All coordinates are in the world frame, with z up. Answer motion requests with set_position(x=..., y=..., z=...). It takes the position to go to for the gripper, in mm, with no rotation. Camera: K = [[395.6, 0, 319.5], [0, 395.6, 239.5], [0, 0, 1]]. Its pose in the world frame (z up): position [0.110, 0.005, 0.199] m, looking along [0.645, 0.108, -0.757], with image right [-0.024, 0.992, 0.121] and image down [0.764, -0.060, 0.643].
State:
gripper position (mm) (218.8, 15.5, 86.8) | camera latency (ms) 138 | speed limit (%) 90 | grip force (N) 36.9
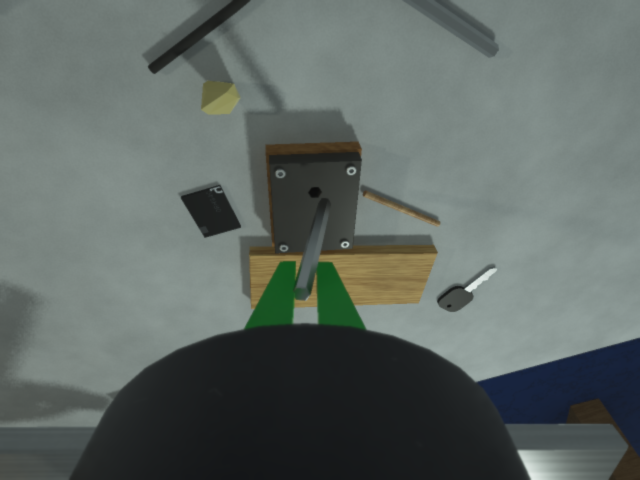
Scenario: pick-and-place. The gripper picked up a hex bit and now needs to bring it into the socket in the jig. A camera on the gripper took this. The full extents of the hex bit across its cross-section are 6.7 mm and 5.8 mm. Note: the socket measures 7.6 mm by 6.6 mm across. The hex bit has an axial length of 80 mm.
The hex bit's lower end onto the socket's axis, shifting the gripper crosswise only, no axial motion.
set_position(x=221.4, y=12.0, z=86.8)
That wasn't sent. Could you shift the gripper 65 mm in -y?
set_position(x=218.8, y=-49.5, z=86.8)
